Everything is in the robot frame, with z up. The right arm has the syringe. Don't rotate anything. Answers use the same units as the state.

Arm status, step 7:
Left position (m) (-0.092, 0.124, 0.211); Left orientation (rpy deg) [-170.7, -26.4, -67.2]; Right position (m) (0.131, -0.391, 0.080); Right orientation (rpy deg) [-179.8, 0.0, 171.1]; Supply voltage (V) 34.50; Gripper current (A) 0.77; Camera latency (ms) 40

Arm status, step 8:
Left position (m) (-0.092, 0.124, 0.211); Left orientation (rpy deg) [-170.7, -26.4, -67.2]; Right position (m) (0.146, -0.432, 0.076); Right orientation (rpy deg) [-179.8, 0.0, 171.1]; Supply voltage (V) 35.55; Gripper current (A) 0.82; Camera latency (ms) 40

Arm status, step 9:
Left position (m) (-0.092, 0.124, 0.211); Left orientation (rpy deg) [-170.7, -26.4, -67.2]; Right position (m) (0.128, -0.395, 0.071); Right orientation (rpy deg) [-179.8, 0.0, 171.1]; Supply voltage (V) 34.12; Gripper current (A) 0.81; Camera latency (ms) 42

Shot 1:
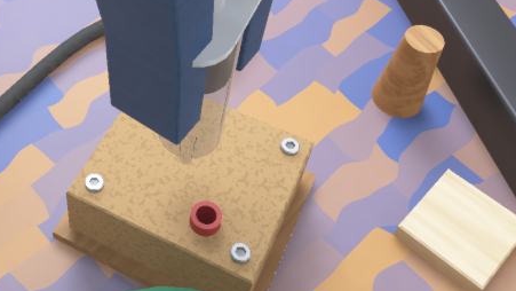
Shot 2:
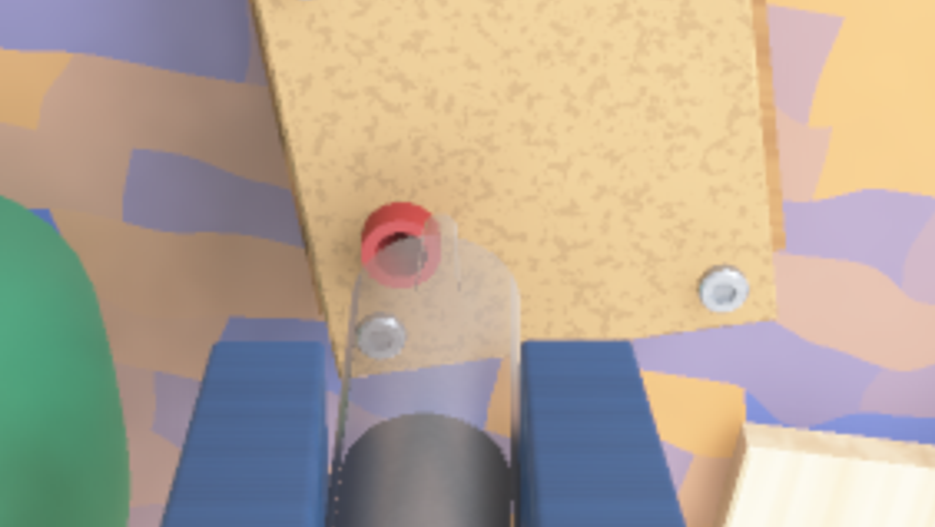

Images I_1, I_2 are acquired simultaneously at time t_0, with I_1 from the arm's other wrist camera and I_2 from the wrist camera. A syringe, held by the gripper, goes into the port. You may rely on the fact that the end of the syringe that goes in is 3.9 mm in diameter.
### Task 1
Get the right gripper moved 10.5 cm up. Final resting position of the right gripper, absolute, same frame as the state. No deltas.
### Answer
(0.128, -0.395, 0.176)
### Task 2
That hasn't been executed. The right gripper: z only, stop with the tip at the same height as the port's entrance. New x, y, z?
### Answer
(0.128, -0.395, 0.060)
